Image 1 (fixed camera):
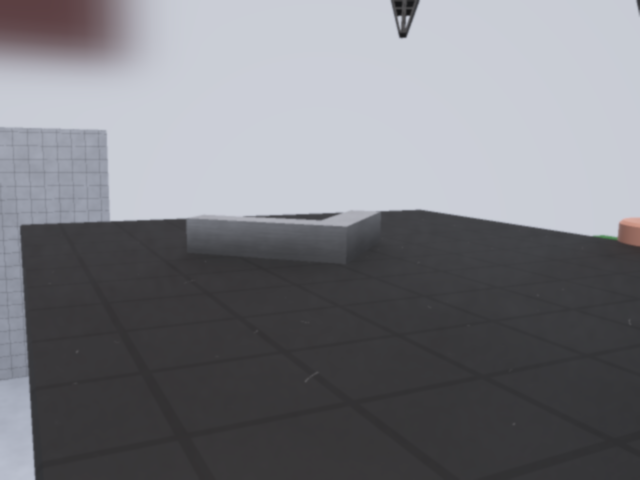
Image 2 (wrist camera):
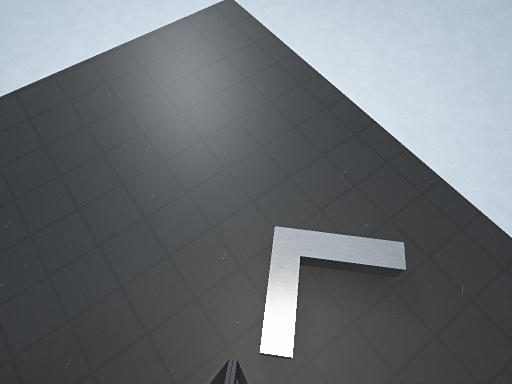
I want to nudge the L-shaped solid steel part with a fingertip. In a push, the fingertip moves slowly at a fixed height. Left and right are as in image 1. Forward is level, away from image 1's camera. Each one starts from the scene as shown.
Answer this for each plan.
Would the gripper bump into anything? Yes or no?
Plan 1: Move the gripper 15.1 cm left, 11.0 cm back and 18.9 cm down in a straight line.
Yes
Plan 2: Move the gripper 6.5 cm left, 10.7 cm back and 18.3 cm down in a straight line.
Yes
